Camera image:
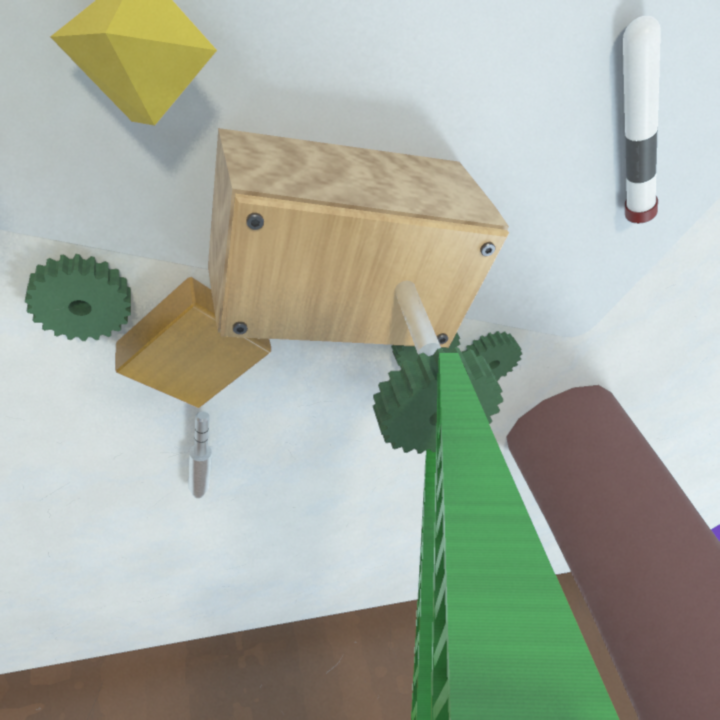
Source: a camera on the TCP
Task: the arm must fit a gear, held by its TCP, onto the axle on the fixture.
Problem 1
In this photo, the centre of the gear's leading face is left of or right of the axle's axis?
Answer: Left
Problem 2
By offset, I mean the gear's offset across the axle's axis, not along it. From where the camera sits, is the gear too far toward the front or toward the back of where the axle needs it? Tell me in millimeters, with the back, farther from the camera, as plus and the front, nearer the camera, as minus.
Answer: -3 mm
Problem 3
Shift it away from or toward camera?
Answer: Away
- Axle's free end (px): (429,351)
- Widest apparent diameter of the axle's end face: 23 px
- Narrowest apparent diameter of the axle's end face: 15 px
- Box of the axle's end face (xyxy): [418, 343, 440, 359]
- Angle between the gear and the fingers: 14°
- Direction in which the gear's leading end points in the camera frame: [-0.23, -0.73, 0.65]
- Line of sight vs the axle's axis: 50°
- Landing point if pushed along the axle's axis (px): (415,349)
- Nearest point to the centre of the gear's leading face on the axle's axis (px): (446,392)
